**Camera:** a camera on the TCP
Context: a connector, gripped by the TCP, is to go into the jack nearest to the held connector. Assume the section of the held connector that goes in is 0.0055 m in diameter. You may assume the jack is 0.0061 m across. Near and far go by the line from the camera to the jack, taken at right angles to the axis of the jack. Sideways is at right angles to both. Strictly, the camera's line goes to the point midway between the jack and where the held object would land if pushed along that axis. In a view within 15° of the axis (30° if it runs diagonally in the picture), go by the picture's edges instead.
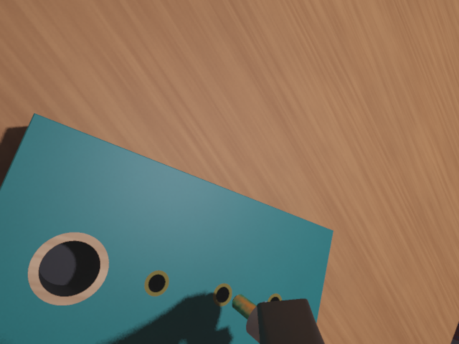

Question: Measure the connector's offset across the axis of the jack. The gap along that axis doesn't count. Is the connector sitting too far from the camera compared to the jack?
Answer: No
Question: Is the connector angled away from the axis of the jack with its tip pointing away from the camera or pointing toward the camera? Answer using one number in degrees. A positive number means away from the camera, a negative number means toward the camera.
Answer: -19
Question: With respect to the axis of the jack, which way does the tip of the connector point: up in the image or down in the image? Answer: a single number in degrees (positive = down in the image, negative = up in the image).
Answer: -9
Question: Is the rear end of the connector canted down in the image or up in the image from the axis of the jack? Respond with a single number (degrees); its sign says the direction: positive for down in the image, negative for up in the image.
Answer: 9
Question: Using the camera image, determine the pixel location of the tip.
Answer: (236, 299)
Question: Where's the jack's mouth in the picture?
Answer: (222, 294)
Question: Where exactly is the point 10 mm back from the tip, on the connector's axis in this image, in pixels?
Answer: (256, 316)
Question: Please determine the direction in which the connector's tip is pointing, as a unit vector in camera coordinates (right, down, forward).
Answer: [-0.67, -0.26, 0.70]
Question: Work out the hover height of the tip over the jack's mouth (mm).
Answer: 11 mm
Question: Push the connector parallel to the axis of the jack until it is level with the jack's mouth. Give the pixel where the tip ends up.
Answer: (220, 291)
